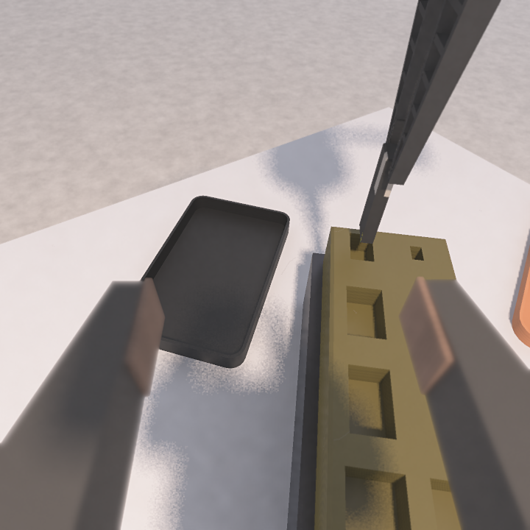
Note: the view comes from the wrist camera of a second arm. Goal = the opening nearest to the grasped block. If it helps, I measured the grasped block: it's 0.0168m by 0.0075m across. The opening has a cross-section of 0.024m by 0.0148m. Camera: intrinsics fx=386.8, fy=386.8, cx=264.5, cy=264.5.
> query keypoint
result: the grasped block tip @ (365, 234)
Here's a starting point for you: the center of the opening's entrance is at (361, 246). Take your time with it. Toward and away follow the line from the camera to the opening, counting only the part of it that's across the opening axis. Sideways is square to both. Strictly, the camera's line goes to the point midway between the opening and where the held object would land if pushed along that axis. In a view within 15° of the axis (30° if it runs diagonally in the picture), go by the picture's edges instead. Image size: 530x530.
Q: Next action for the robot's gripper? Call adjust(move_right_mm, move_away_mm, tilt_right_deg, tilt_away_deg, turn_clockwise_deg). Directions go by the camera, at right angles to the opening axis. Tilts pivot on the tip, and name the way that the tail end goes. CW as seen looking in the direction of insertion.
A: adjust(0.0, 0.0, 0, 0, 0)

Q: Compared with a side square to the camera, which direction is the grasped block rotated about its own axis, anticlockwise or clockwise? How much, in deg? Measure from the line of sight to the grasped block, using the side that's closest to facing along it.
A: 15° anticlockwise

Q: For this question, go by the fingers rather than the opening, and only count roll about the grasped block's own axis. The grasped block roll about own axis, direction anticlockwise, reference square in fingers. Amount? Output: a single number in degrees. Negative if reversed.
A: 0
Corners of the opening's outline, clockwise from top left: (349, 232), (372, 235), (374, 261), (350, 259)
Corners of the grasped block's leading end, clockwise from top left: (360, 226), (369, 227), (370, 243), (361, 242)
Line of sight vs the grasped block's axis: 49°
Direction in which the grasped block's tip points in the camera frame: [-0.04, 0.67, 0.75]
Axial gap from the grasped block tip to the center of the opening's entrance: 0.0108 m
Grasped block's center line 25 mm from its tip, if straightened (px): (375, 203)
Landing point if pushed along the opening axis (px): (361, 246)
